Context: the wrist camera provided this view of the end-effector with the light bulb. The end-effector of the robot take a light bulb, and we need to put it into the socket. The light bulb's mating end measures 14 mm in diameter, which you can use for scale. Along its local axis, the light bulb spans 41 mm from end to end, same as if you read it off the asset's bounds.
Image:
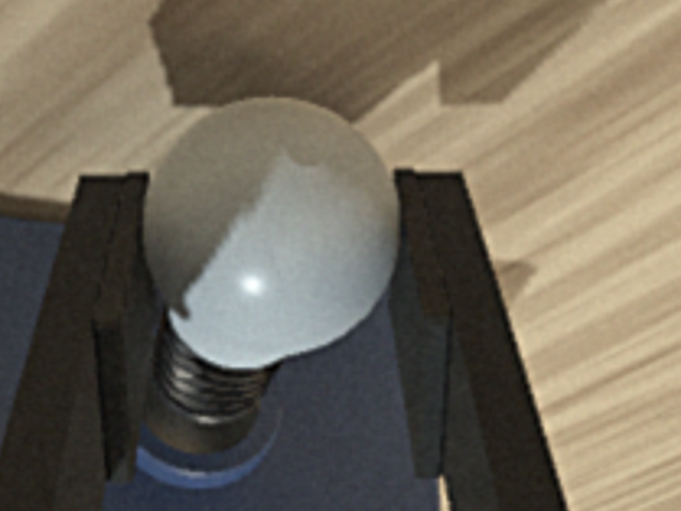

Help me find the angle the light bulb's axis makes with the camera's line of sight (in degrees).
30
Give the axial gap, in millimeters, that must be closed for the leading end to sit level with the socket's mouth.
6 mm
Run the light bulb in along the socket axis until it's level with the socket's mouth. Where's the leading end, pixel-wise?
[195, 397]
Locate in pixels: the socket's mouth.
[198, 396]
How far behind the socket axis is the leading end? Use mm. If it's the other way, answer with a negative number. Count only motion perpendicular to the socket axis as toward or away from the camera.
0
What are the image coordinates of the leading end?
[207, 371]
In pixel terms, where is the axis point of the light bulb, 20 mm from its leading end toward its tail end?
[248, 278]
